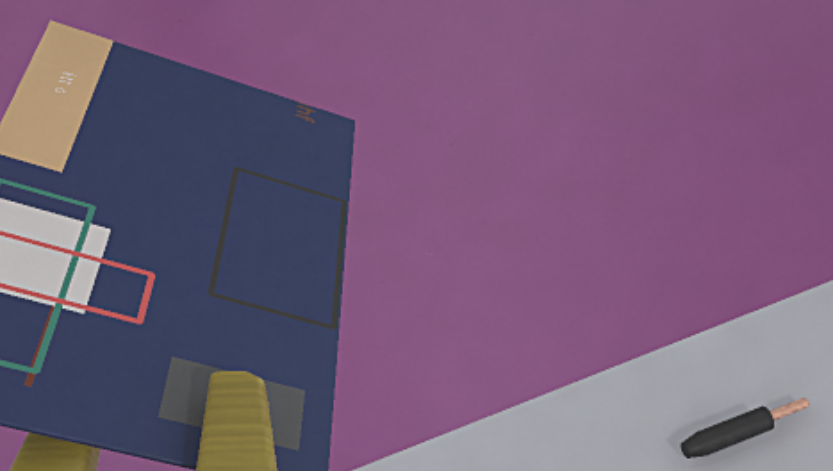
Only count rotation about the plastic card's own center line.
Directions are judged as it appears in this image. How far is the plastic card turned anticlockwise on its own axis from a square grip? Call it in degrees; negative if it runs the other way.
-23
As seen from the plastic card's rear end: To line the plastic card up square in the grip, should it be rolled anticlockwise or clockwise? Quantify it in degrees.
Anticlockwise, 23°
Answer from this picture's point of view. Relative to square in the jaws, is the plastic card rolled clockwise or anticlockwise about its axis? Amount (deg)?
Clockwise, 23°
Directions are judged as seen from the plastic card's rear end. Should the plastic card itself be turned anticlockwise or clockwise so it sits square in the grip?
Anticlockwise
